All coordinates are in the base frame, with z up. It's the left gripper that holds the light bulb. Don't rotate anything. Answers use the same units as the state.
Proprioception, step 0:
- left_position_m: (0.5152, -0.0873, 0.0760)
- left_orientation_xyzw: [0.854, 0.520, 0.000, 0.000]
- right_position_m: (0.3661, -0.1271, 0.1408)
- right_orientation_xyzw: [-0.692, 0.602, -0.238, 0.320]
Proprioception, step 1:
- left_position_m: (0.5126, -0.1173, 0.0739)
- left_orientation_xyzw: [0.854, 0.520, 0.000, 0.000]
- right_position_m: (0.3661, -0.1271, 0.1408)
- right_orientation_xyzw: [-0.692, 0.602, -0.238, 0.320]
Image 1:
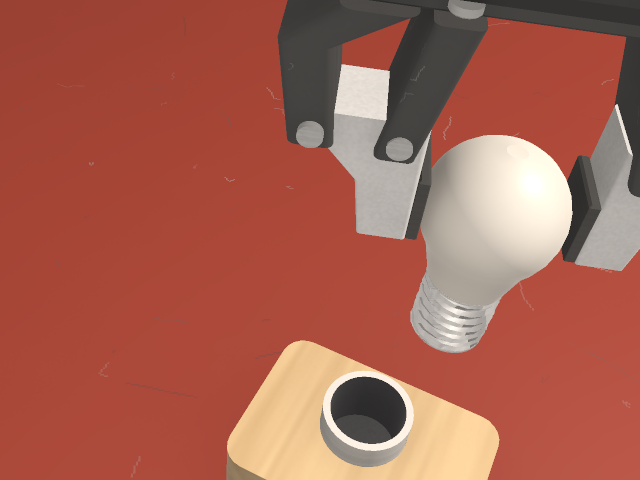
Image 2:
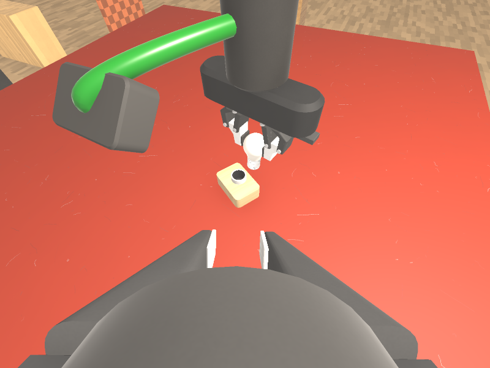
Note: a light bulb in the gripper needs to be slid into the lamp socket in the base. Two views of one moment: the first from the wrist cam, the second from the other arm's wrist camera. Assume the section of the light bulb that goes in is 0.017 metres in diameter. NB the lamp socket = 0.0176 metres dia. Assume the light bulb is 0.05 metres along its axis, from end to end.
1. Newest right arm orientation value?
[-0.692, 0.602, -0.238, 0.320]
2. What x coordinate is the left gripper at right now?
0.5126 m
